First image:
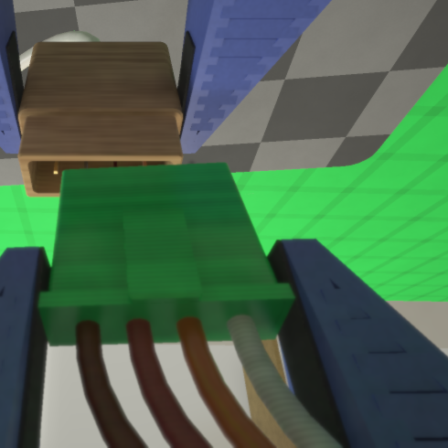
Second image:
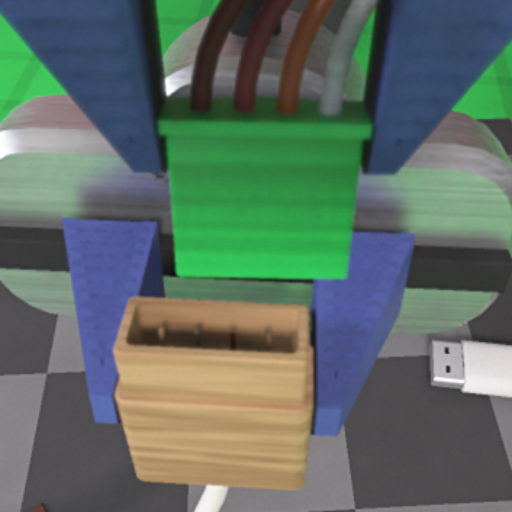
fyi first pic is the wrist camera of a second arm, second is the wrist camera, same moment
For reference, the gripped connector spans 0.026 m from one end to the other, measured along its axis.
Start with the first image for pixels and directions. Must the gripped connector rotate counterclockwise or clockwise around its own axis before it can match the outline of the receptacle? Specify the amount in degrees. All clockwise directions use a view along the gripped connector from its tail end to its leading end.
clockwise, 3.2°
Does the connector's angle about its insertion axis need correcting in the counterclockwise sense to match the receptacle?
No.
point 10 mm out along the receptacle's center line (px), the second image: (211, 284)
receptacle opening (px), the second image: (214, 327)
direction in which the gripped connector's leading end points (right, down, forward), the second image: [-0.02, 0.83, 0.56]
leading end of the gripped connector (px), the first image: (143, 184)
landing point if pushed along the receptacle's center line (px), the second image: (261, 298)
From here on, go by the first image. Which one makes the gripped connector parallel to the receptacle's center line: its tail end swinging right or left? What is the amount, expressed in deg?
left, 0.8°
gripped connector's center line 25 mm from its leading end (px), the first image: (161, 315)
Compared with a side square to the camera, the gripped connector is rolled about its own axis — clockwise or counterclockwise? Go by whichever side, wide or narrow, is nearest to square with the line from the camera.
clockwise
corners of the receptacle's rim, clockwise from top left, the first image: (26, 160), (174, 160), (167, 193), (33, 193)
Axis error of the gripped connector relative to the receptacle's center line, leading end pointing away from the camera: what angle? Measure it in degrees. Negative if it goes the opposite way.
8.3
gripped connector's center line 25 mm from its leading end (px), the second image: (265, 118)
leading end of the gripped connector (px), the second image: (262, 263)
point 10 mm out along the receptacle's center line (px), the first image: (100, 218)
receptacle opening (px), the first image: (100, 177)
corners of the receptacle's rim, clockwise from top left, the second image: (136, 302), (299, 310), (298, 354), (124, 345)
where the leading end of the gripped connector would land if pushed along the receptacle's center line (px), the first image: (140, 151)
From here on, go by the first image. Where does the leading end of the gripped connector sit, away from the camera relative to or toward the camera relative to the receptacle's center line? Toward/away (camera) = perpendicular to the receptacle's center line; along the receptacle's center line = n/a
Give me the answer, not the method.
toward
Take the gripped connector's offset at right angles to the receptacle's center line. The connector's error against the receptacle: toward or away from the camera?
Toward
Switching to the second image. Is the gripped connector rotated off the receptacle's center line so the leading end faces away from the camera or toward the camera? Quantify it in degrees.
toward, 8.3°
